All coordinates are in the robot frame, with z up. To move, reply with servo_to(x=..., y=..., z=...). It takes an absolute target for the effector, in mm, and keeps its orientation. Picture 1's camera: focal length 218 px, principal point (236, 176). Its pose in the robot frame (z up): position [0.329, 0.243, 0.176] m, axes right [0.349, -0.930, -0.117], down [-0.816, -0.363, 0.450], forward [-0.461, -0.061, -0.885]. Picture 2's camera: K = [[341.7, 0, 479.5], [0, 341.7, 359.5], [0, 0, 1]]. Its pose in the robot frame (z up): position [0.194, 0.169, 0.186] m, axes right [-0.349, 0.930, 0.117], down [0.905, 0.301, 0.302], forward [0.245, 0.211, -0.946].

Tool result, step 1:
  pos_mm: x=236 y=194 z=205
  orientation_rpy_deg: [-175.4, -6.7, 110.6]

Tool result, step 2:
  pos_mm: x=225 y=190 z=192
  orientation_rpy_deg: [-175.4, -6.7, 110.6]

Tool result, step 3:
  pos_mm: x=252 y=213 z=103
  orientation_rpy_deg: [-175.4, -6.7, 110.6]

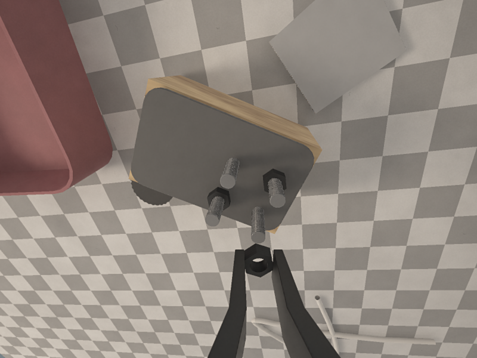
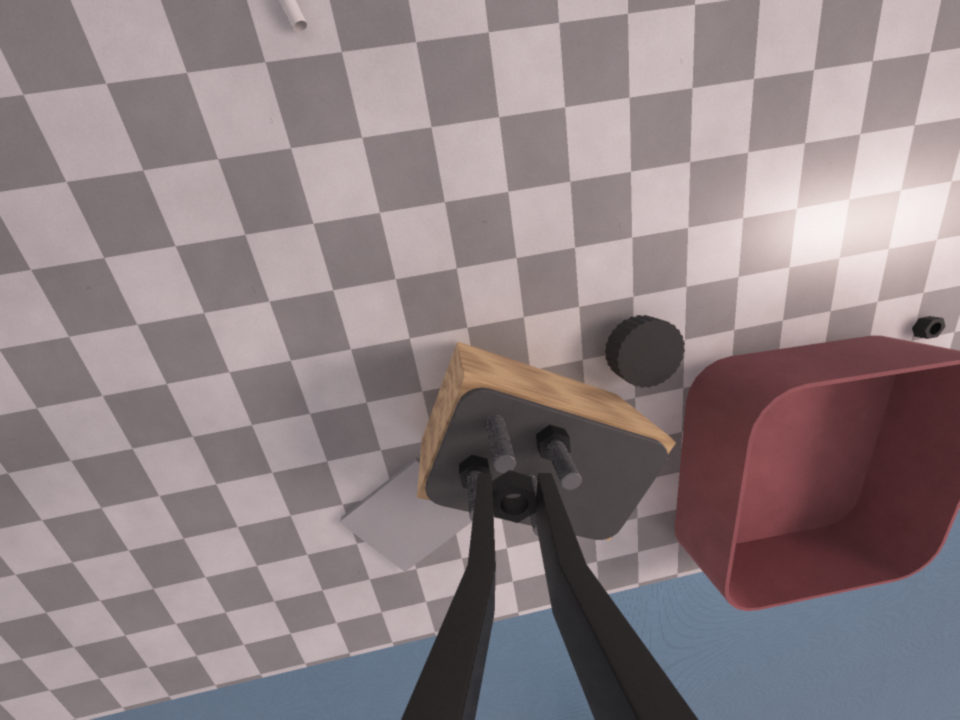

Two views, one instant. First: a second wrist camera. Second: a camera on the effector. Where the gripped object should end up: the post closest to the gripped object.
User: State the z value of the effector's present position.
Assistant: 103
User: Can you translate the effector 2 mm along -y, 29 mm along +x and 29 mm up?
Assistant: servo_to(x=281, y=211, z=132)
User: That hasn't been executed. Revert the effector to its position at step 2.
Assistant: servo_to(x=225, y=190, z=192)
